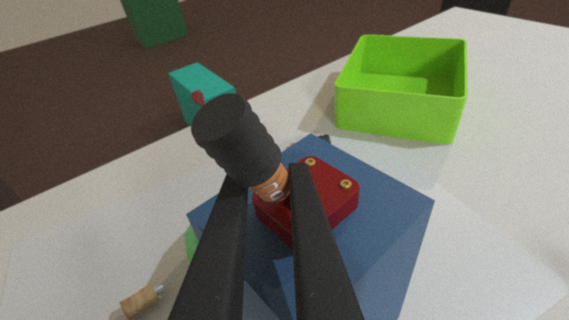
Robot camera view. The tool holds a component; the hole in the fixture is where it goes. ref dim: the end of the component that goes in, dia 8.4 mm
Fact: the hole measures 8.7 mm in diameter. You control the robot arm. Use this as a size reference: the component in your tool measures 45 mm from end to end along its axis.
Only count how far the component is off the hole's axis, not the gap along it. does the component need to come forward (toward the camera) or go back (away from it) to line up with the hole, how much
forward, 1 mm
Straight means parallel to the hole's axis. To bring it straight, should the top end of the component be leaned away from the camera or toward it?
Lean it 11 degrees away from the camera.
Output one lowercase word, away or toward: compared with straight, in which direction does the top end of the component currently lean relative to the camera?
toward
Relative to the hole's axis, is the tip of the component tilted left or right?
right
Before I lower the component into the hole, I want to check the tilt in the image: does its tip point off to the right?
Yes
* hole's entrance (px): (289, 201)
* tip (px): (279, 191)
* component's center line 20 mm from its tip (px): (256, 164)
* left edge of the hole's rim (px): (278, 203)
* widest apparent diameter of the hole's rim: 22 px
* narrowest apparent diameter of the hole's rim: 17 px
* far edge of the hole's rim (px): (288, 194)
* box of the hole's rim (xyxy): [278, 193, 300, 210]
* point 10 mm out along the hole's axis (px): (287, 184)
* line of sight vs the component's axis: 38 degrees
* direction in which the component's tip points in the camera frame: [0.38, 0.54, 0.75]
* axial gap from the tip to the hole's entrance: 5 mm
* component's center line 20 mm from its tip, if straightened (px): (273, 151)
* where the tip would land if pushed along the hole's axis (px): (281, 201)
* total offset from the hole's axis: 3 mm
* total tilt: 21 degrees
